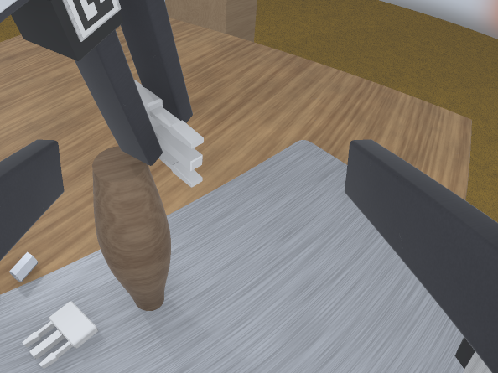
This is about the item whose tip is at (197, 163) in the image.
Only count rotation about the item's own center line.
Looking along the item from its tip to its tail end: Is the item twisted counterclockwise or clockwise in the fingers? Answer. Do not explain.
clockwise
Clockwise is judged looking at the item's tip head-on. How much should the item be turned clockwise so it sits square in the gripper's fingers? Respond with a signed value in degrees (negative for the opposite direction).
-18
